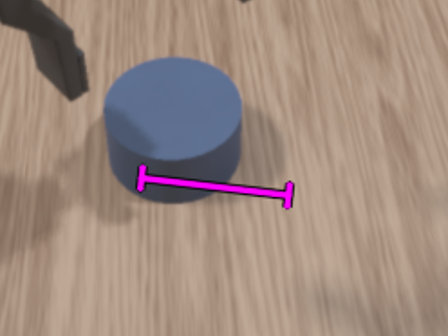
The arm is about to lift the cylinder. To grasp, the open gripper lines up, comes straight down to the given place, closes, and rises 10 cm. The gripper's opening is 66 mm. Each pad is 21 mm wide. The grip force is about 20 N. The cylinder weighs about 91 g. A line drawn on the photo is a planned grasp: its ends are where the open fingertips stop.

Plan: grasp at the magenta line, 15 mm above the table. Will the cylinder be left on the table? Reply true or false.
true
